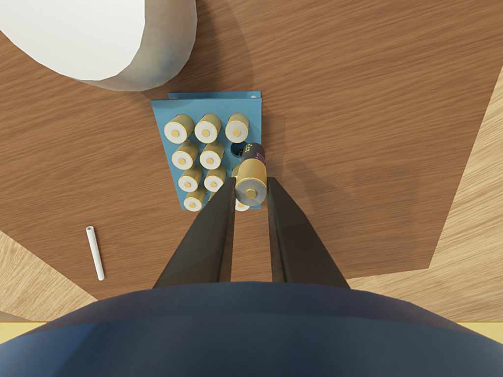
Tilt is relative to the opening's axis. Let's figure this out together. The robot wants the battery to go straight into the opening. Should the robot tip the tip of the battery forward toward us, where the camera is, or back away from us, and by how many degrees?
Forward toward us, 4 degrees.
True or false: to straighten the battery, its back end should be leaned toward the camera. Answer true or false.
false
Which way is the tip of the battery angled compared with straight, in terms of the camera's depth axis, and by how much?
Away from the camera, 4°
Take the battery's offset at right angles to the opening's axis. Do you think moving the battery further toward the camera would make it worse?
Yes
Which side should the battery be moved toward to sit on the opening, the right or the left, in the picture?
left
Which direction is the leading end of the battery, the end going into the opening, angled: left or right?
right
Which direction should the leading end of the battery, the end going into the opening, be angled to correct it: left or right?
left
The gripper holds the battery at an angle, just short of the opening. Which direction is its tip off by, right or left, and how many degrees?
Right, 2 degrees
